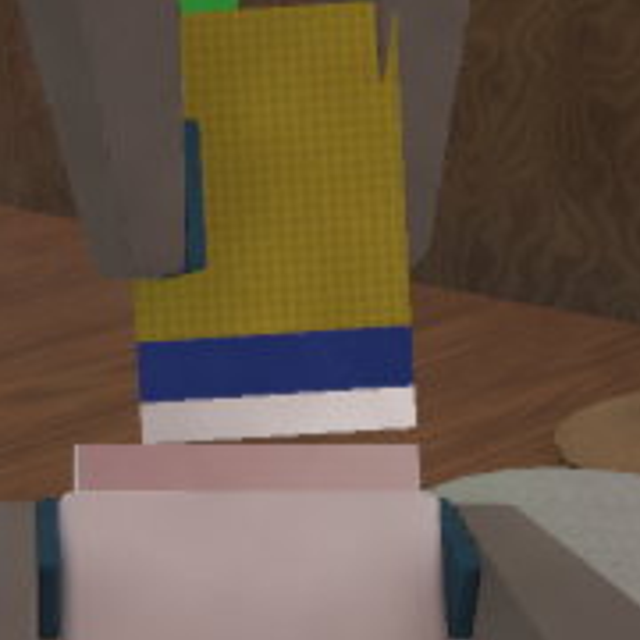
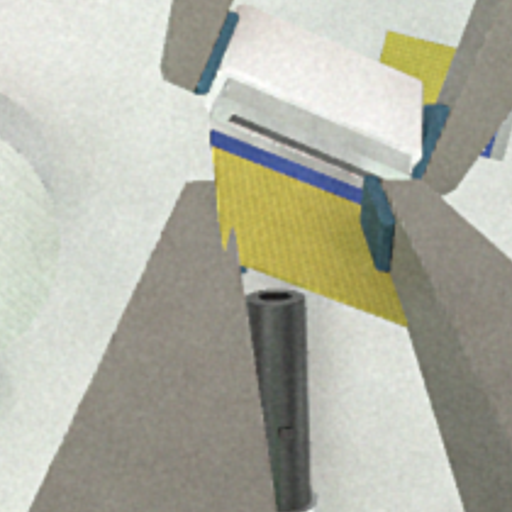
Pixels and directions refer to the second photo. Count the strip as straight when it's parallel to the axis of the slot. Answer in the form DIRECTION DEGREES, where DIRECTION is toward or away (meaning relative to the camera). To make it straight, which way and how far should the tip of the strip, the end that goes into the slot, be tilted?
toward 17
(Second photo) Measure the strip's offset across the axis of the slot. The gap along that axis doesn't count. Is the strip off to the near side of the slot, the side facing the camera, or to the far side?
near
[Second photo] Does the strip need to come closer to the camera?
No.
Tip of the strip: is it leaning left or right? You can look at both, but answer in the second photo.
Left.
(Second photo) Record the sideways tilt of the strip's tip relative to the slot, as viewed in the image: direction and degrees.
Left, 10°
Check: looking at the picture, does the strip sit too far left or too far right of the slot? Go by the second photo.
Too far left
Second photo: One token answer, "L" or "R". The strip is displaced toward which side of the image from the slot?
L
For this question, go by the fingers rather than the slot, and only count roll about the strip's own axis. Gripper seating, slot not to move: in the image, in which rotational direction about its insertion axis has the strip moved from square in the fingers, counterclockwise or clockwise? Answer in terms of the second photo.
Clockwise
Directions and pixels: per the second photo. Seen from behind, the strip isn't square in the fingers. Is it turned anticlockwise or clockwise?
clockwise
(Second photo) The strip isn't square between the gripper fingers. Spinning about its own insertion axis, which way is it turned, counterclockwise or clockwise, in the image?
clockwise
